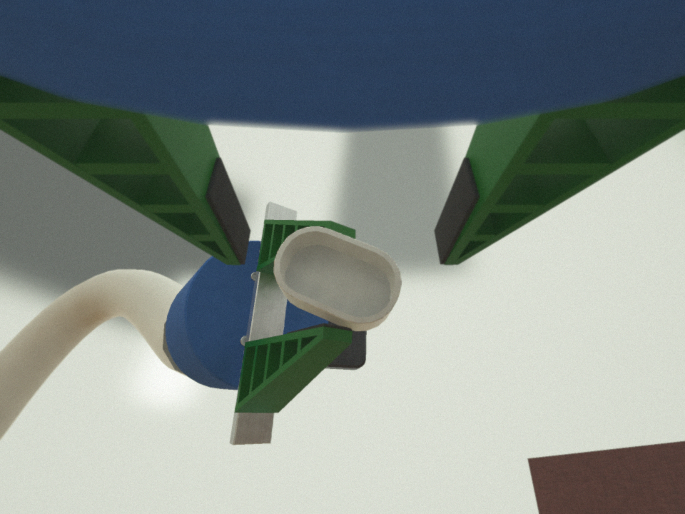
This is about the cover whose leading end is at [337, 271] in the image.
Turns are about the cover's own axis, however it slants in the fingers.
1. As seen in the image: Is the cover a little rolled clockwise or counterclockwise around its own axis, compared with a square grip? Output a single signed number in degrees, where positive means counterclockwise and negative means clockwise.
-21
